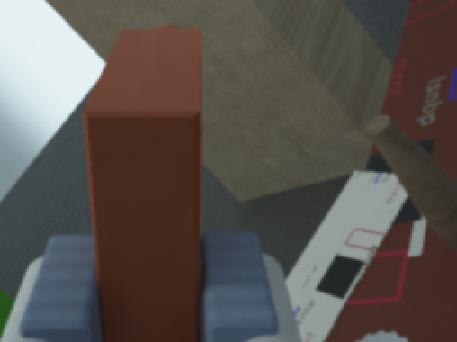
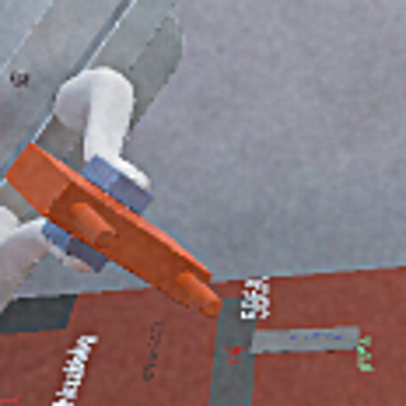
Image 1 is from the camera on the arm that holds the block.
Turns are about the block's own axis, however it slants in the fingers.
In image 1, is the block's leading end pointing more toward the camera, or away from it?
Away

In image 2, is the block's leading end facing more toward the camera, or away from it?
Toward
